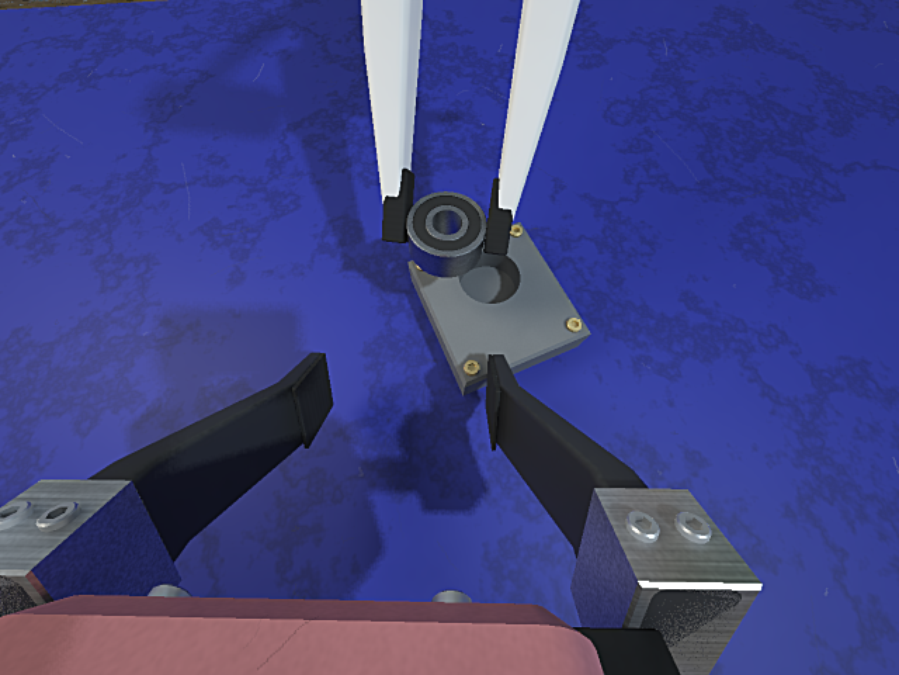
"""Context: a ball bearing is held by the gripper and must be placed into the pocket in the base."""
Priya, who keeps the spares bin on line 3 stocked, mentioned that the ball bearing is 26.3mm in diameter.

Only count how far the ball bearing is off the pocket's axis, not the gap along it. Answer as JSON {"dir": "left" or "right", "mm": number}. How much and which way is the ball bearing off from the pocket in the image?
{"dir": "left", "mm": 18}

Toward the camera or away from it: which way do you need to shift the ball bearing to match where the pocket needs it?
Away

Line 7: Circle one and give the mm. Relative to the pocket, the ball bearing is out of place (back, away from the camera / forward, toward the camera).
Forward, toward the camera, 5 mm
